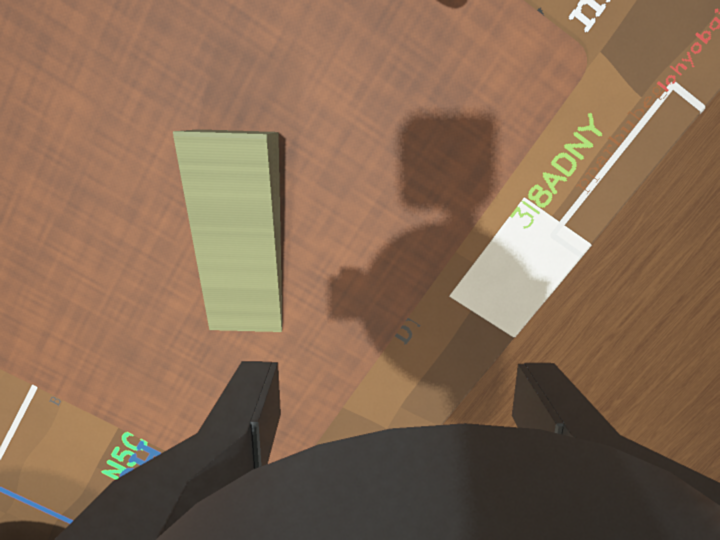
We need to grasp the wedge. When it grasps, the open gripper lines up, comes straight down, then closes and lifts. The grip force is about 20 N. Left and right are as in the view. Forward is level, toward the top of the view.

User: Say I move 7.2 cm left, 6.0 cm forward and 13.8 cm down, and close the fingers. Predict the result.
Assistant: It's held firmly, and lifts cleanly.

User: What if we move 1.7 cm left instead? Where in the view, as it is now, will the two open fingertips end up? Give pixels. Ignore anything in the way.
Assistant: (214, 388) and (448, 389)

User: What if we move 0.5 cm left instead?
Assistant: (261, 387) and (495, 388)

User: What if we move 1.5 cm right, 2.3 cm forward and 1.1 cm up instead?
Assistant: (334, 325) and (607, 326)

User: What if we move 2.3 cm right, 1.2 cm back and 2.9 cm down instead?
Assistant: (365, 373) and (553, 374)

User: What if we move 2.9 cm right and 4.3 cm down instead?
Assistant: (384, 320) and (561, 321)

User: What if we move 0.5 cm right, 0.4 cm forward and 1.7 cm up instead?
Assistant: (287, 413) and (558, 414)

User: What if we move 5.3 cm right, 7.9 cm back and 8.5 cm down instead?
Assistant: (428, 436) and (555, 437)
